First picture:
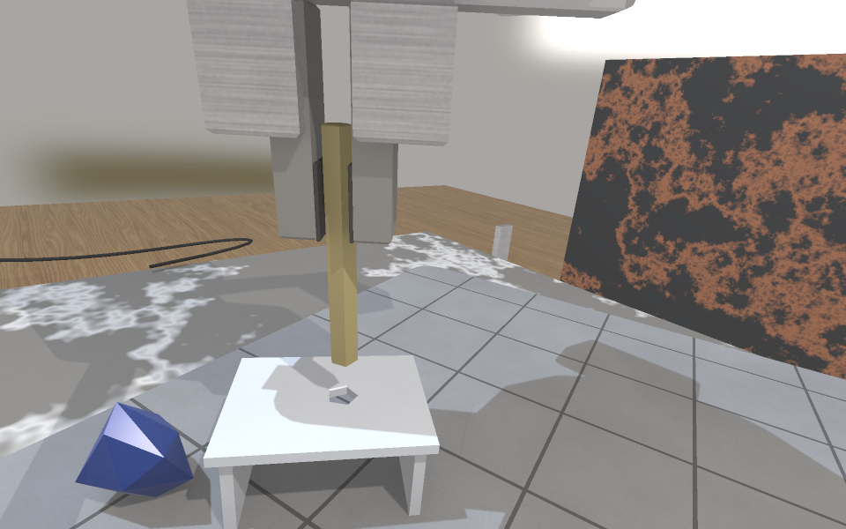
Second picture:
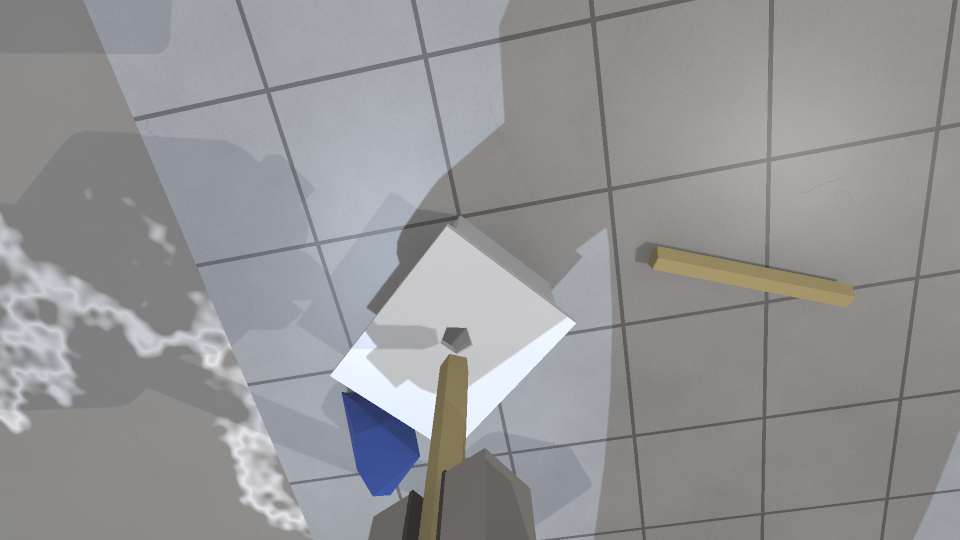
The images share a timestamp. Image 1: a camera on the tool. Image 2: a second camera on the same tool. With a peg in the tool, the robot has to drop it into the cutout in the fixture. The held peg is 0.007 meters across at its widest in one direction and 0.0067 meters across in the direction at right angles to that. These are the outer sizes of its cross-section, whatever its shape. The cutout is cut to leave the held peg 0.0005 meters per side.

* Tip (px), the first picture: (344, 359)
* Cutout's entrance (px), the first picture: (342, 394)
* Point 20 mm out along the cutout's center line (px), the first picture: (344, 331)
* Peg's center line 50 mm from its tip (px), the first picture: (338, 174)
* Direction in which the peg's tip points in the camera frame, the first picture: [-0.05, 0.91, 0.41]
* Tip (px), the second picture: (455, 365)
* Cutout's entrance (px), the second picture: (456, 340)
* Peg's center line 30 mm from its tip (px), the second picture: (447, 465)
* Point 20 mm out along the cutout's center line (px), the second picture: (449, 383)
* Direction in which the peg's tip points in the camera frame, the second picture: [0.00, -0.43, 0.90]
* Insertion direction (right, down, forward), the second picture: [0.02, -0.35, 0.94]
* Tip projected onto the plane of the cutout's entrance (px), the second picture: (458, 340)
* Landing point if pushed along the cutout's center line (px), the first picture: (343, 396)
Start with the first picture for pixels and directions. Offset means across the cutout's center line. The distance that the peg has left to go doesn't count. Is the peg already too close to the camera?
Yes
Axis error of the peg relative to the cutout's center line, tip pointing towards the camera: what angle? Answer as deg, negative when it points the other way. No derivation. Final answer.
-4.2
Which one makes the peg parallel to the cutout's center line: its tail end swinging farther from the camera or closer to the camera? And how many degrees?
Farther, 4.2 degrees
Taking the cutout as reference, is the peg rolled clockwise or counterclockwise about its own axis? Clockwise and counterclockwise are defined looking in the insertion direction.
Clockwise
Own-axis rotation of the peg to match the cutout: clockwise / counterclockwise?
Counterclockwise
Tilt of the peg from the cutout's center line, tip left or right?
Right
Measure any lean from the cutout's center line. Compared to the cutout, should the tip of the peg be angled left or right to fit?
Left.
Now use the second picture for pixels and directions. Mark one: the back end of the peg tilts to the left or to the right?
right
